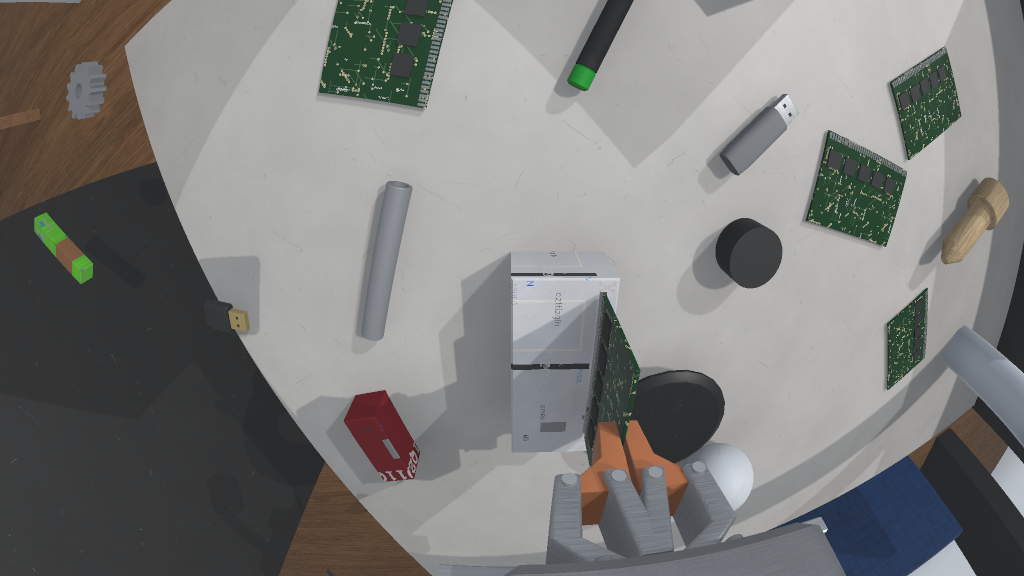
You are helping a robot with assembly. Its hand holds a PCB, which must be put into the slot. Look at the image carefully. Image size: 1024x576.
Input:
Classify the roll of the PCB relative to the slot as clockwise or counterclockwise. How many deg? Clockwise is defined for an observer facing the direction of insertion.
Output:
0°
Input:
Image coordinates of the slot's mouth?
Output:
[593, 373]
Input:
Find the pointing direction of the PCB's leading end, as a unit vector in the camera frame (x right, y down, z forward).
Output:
[0.00, -0.42, 0.91]
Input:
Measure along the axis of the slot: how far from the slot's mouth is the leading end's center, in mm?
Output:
2 mm
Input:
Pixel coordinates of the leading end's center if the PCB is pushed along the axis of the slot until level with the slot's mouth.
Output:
[594, 372]
